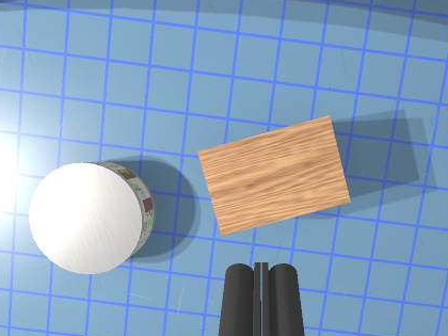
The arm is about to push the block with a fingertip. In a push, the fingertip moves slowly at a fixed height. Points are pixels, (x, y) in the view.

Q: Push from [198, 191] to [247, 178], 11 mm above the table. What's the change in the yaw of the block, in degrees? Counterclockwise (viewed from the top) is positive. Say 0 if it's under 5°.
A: 0
